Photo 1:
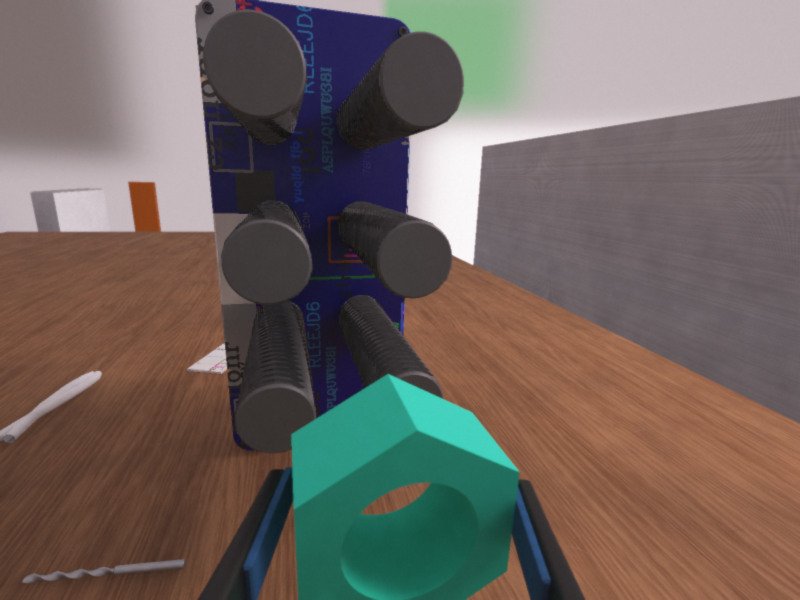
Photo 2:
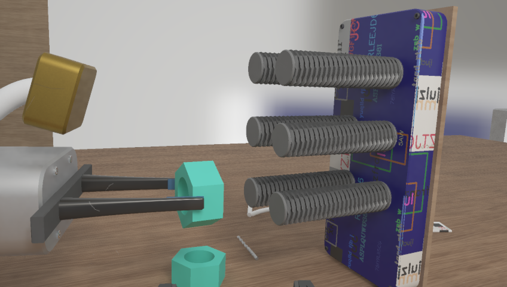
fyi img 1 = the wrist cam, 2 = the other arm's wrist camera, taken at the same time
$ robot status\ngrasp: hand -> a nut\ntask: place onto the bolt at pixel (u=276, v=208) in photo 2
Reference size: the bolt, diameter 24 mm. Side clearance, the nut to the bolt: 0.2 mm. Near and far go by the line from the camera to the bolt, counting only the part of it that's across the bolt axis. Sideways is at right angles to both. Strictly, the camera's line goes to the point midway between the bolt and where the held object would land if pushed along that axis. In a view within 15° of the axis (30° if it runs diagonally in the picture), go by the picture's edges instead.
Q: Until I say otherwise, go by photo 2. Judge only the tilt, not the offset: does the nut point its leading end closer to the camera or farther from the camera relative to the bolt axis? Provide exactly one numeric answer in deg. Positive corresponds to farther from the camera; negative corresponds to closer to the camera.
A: 0
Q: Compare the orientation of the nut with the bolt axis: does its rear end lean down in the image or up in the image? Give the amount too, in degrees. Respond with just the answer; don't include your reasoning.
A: 0 degrees
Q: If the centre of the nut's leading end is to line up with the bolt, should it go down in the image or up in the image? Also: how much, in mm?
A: Down, 15 mm
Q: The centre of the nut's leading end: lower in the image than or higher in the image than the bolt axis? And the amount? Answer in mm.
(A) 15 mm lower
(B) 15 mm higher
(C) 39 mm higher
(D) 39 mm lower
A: B
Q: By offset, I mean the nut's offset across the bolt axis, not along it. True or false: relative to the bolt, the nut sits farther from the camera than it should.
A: True
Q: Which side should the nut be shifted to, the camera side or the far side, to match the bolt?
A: The camera side, 14 mm.
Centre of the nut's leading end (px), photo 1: [385, 467]
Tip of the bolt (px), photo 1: [410, 405]
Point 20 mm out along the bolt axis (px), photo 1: [430, 442]
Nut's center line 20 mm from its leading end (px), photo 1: [411, 541]
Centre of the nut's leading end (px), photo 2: [212, 193]
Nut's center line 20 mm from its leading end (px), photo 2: [183, 195]
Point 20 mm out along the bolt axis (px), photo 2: [250, 212]
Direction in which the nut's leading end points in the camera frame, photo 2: [0.89, -0.04, 0.45]
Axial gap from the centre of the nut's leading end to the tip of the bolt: 40 mm
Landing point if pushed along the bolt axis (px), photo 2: [264, 187]
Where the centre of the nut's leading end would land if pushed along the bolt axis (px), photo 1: [355, 382]
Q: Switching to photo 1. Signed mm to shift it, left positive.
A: -12 mm
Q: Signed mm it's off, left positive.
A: 12 mm
